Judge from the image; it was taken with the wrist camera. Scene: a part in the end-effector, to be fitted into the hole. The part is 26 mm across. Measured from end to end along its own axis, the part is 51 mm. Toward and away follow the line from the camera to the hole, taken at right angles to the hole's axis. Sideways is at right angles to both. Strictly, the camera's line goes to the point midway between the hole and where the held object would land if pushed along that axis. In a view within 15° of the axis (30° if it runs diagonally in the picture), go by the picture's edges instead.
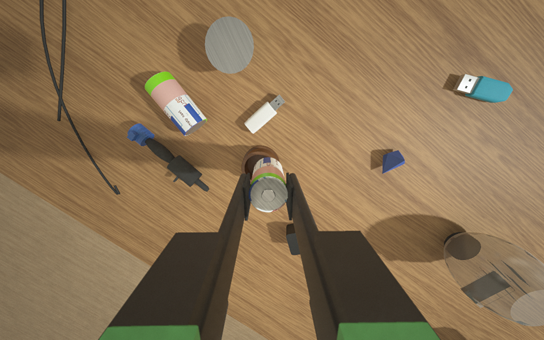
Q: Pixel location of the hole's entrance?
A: [258, 169]
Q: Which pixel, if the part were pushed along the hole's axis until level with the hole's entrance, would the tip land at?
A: [268, 169]
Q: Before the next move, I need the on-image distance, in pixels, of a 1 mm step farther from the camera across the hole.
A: 1.0
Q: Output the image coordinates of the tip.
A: [268, 171]
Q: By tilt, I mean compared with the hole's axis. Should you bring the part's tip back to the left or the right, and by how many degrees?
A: The right, 5.8°
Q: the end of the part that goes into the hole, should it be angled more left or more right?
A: right
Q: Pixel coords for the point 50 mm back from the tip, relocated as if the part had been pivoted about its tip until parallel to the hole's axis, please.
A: [260, 194]
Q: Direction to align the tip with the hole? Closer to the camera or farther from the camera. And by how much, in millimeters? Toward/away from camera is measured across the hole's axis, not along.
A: Farther, 3.7 mm
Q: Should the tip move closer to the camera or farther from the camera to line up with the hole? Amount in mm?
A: Farther, 3.7 mm
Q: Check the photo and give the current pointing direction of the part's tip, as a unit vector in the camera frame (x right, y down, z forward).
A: [-0.01, -0.31, 0.95]
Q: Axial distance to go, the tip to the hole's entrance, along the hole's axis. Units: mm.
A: Can't tell exactly at this size: roughly 0 to 16 mm. A closer look would settle it.
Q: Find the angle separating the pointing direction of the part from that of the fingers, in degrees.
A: 0.0°
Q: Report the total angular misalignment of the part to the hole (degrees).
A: 6.1°
